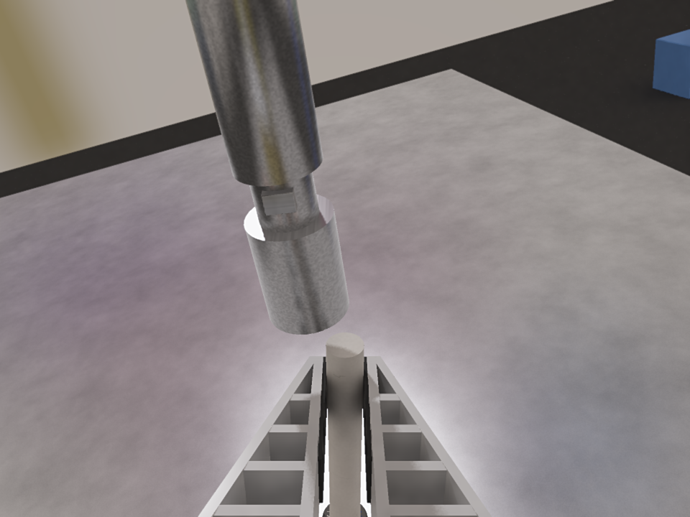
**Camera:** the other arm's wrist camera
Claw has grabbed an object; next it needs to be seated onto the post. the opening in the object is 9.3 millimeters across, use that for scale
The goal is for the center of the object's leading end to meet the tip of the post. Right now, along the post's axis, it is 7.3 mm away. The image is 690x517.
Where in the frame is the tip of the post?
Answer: x=344, y=344

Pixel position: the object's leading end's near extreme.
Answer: x=309, y=335

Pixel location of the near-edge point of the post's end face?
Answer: x=345, y=357

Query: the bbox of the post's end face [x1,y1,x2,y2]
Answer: [325, 332, 364, 357]

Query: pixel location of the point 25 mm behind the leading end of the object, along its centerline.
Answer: x=288, y=212

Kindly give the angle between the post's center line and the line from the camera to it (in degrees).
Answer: 49

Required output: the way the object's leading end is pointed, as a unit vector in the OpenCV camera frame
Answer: [0.13, 0.80, 0.58]

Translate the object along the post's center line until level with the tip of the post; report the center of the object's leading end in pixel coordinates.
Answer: x=310, y=333

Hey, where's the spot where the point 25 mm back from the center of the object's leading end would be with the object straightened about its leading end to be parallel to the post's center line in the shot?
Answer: x=305, y=207

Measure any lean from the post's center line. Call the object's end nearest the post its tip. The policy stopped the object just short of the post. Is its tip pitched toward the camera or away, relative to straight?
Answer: Its tip is pitched away from the camera.

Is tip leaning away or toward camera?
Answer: away

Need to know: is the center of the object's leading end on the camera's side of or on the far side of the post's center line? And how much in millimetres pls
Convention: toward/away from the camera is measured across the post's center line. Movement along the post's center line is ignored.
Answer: 4 mm to the far side

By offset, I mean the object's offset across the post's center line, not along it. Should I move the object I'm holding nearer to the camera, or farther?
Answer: I should move it nearer.

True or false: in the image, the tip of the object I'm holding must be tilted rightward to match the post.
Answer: False

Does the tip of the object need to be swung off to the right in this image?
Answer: No.
